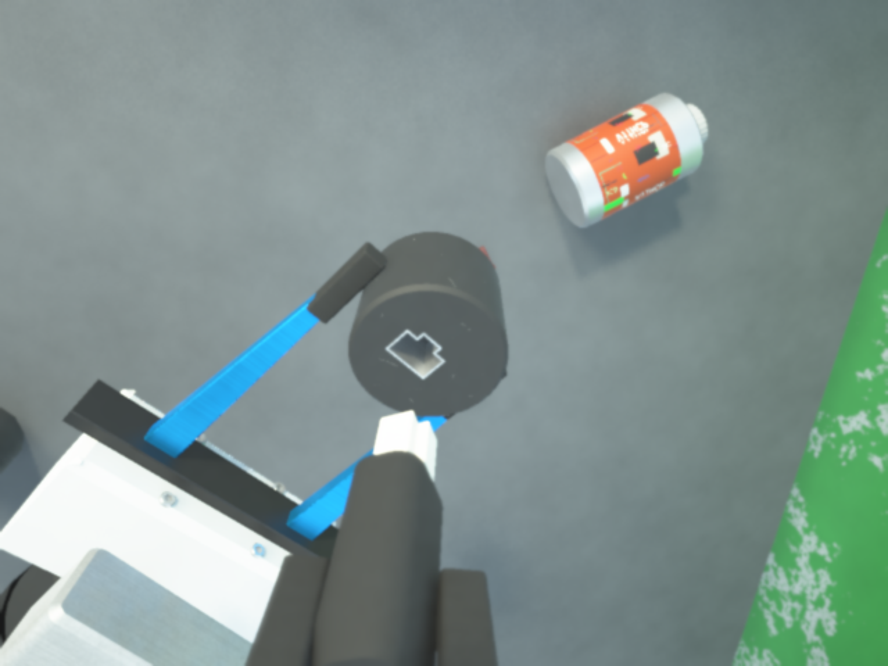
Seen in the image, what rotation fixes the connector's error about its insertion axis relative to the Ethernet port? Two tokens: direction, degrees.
anticlockwise 27
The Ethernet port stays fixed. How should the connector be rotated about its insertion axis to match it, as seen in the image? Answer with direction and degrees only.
counterclockwise 27 degrees
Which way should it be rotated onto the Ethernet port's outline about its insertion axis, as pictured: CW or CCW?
CCW
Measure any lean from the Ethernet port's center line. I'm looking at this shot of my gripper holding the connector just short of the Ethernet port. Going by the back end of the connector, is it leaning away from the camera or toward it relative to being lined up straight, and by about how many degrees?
Toward the camera, 4°
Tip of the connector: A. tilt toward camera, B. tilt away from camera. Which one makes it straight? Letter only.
A
